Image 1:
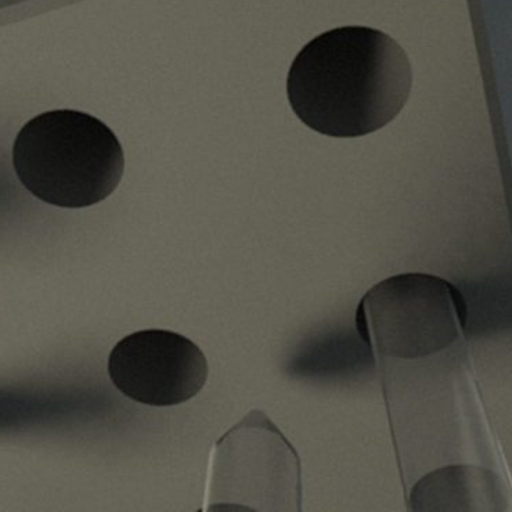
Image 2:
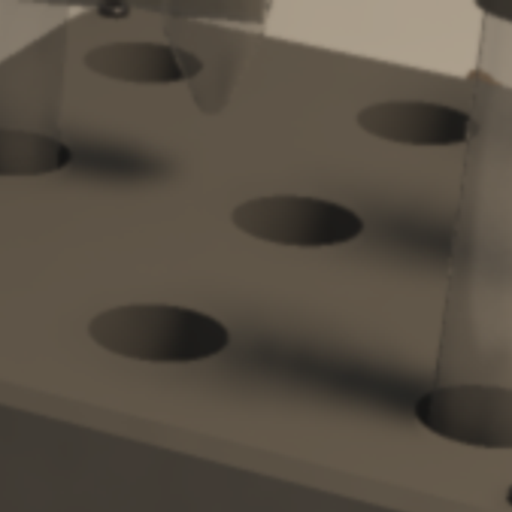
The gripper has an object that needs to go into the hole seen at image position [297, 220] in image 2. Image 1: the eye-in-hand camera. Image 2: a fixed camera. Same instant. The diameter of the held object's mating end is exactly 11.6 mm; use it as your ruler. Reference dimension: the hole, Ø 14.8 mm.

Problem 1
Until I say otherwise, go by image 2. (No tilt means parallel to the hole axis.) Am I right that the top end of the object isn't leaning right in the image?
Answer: Yes

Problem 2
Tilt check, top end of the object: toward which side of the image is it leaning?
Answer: Left

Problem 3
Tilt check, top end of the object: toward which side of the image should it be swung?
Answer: Right

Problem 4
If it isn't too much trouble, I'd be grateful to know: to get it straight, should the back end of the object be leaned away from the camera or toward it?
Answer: Away

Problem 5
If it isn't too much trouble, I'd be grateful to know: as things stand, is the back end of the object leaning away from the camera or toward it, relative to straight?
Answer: Toward

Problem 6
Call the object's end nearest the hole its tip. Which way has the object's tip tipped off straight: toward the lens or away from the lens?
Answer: Away from the lens, by 10°.

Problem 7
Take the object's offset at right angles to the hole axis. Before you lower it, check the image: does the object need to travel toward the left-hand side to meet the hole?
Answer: No

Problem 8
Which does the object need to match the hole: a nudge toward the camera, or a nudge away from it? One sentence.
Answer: It needs a nudge toward the camera.

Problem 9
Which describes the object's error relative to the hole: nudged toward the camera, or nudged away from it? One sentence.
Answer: It's nudged away from the camera.

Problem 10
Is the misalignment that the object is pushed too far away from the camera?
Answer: Yes
